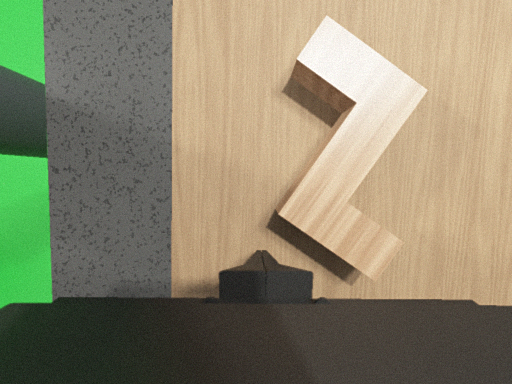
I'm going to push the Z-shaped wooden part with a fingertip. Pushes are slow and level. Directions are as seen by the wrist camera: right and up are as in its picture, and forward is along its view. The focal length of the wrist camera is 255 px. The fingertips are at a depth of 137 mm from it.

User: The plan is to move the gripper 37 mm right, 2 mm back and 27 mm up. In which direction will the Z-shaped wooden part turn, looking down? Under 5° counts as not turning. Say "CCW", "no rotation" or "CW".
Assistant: CCW
